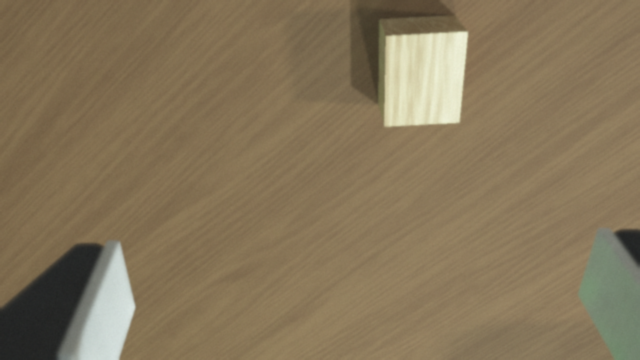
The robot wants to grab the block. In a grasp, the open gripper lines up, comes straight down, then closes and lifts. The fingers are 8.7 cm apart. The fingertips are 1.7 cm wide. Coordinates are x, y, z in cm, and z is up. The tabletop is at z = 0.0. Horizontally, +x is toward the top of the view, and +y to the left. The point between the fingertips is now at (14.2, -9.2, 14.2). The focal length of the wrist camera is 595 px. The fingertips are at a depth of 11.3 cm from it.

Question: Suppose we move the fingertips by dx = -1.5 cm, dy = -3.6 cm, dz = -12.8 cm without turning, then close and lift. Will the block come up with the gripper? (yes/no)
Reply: yes

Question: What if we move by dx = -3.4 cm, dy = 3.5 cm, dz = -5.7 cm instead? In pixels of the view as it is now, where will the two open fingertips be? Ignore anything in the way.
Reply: (73, 236) and (365, 228)

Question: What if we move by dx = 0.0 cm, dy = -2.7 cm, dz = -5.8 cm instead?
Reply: (279, 128) and (596, 121)

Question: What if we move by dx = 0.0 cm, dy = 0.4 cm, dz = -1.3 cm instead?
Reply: (126, 229) and (543, 218)

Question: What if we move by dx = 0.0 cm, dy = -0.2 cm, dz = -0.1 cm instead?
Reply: (139, 271) and (594, 259)

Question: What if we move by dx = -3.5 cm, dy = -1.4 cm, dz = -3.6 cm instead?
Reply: (235, 281) and (552, 273)

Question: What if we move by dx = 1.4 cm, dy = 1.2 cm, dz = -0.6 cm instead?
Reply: (54, 194) and (528, 183)

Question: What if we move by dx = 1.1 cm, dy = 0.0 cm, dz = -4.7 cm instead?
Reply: (165, 111) and (519, 103)
